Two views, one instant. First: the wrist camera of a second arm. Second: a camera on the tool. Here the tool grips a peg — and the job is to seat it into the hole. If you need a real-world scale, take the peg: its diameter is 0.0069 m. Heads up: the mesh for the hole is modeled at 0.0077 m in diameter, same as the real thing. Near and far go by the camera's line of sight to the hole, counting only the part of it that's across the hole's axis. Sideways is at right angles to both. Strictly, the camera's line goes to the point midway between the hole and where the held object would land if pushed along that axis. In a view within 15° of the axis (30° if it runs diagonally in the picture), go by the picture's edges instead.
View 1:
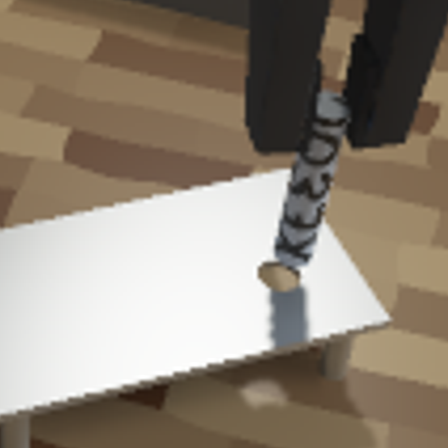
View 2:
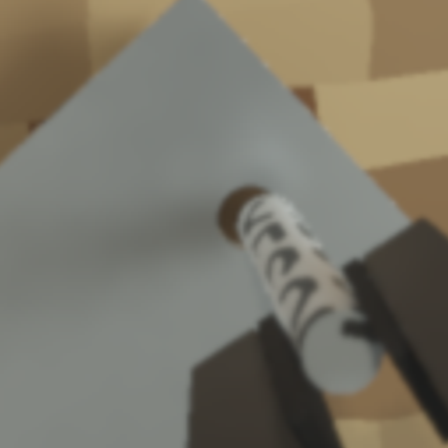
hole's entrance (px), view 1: [279, 274]
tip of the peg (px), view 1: [292, 253]
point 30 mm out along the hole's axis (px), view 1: [301, 144]
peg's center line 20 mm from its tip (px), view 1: [313, 167]
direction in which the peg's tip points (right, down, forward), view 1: [-0.07, 0.79, 0.61]
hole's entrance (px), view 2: [249, 218]
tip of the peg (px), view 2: [269, 226]
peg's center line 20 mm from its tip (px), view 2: [307, 292]
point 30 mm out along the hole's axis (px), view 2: [289, 324]
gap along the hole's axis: 5.2 mm
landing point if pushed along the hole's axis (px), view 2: [262, 211]
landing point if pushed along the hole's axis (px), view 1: [289, 274]
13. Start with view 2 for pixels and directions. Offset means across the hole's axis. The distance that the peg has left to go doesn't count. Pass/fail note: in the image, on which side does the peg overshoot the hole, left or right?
Right
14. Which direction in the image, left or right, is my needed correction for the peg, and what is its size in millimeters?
Left, 1.7 mm
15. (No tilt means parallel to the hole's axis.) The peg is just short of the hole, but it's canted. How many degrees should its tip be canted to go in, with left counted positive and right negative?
-3°
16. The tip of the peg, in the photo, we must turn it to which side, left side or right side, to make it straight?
right
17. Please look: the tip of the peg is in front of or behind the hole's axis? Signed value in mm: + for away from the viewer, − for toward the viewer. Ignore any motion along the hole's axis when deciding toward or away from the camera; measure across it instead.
-0.1
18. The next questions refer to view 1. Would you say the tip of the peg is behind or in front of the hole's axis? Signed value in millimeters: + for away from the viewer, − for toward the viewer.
0.5
